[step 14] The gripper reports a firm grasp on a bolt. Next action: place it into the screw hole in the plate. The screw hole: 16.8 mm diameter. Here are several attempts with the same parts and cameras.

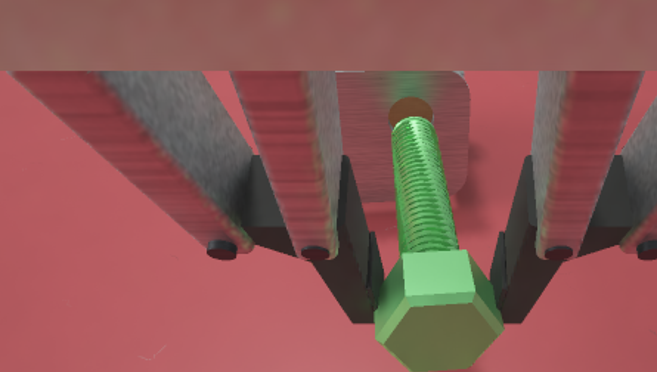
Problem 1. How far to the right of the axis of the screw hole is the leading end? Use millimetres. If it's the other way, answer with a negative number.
0

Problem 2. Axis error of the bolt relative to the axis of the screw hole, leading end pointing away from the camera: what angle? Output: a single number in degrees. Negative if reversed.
0

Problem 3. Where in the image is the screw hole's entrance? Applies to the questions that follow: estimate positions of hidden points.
(411, 119)

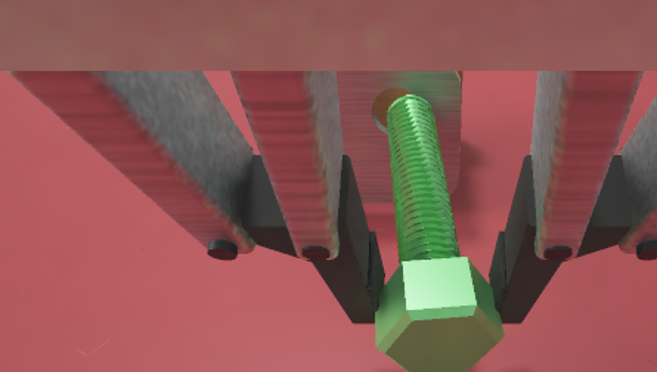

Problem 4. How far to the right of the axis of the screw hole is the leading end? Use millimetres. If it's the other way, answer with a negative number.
5

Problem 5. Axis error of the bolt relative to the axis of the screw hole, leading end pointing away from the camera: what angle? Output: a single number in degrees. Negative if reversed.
-8

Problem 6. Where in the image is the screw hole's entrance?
(396, 112)
